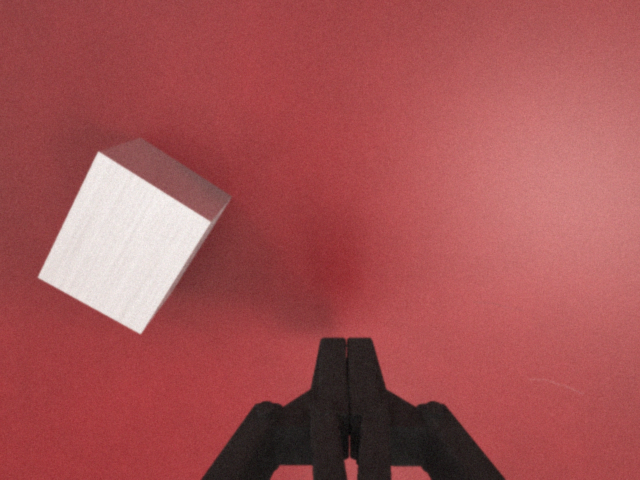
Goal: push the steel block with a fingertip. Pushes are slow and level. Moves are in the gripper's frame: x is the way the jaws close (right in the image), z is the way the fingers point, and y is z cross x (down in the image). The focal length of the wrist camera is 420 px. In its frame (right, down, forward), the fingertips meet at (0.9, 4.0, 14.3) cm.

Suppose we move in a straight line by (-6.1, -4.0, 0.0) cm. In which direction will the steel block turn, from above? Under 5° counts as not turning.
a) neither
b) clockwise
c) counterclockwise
a

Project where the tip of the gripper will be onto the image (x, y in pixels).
(147, 250)

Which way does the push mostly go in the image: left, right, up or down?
left
